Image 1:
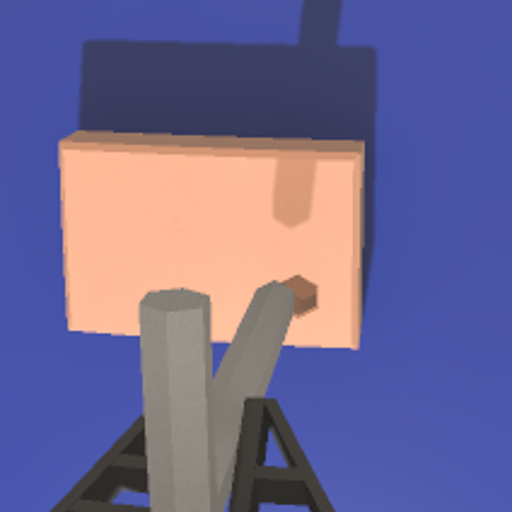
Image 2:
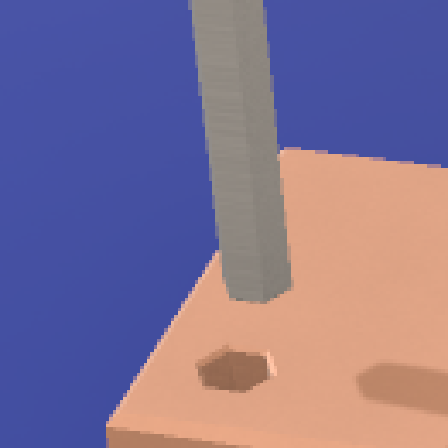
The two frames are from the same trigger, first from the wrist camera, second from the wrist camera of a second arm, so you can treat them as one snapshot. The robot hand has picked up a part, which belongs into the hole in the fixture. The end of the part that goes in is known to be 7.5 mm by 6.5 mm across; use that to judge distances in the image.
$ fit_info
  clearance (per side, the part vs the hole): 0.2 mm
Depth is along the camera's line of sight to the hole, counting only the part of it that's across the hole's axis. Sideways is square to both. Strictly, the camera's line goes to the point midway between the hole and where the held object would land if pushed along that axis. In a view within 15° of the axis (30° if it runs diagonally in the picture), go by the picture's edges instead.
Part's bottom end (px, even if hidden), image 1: [275, 299]
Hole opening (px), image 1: [297, 295]
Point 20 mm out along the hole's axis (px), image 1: [283, 335]
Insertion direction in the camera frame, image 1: [0.05, -0.08, 1.00]
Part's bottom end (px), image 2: [258, 286]
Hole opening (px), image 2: [236, 368]
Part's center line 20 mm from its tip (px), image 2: [239, 120]
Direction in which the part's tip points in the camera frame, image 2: [-0.02, 0.80, 0.61]
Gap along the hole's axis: 8.9 mm
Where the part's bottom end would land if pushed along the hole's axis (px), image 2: [265, 356]
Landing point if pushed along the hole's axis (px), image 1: [282, 283]
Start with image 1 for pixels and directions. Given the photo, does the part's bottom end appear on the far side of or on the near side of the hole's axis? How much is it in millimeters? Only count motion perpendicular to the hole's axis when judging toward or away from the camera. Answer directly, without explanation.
1.3 mm to the near side
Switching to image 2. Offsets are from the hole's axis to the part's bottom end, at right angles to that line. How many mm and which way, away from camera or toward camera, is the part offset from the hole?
1.6 mm away from the camera.
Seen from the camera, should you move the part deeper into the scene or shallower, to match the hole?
Shallower
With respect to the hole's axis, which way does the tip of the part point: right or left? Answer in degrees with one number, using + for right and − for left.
0.0
